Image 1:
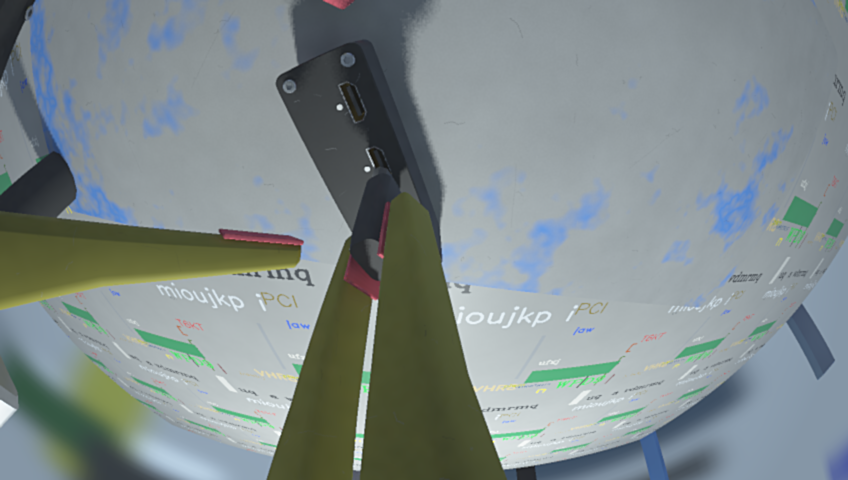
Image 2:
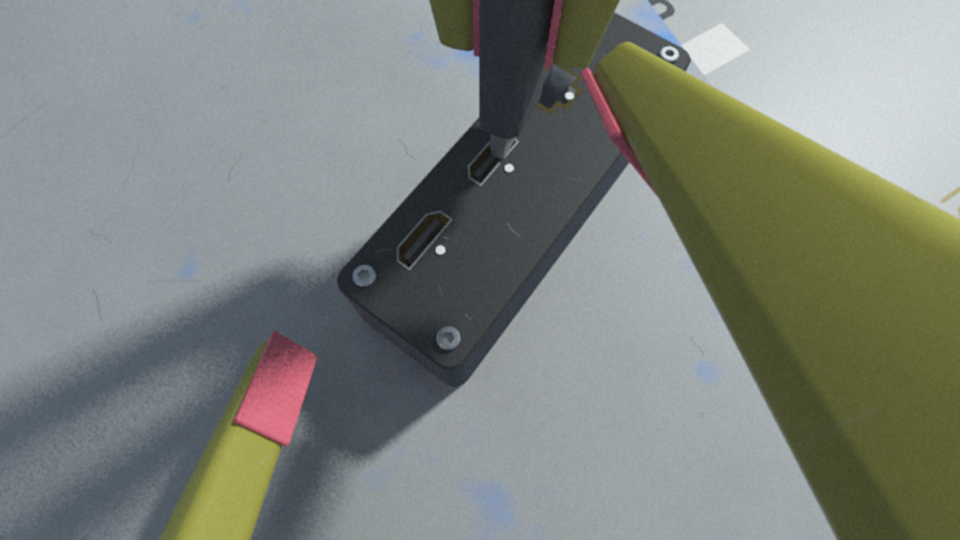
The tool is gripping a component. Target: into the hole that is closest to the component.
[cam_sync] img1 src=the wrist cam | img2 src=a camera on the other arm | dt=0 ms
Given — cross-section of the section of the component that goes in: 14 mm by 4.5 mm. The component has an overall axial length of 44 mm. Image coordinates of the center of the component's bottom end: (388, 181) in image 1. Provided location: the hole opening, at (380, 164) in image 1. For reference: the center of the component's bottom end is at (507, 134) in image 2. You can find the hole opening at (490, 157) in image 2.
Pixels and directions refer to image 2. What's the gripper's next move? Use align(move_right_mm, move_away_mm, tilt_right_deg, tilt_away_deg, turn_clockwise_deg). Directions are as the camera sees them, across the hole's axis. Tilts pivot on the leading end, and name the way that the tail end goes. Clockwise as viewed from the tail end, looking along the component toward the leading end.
align(-3.7, -6.6, 0, 0, 10)
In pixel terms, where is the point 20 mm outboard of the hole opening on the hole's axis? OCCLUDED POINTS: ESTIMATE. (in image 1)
(373, 191)
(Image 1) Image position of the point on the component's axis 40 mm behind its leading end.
(376, 250)
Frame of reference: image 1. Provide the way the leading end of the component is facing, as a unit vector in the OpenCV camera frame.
[0.00, -0.63, 0.77]
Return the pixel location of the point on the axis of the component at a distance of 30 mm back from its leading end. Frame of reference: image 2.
(516, 33)
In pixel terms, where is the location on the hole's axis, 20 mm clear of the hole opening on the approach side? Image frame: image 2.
(492, 99)
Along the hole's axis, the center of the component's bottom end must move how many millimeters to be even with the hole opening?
0 mm
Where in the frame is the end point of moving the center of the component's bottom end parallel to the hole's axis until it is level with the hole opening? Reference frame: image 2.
(507, 134)
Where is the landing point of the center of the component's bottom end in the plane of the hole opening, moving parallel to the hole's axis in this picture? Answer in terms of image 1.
(388, 181)
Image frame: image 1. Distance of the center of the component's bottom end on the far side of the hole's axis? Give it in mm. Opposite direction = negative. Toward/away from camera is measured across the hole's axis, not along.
+6
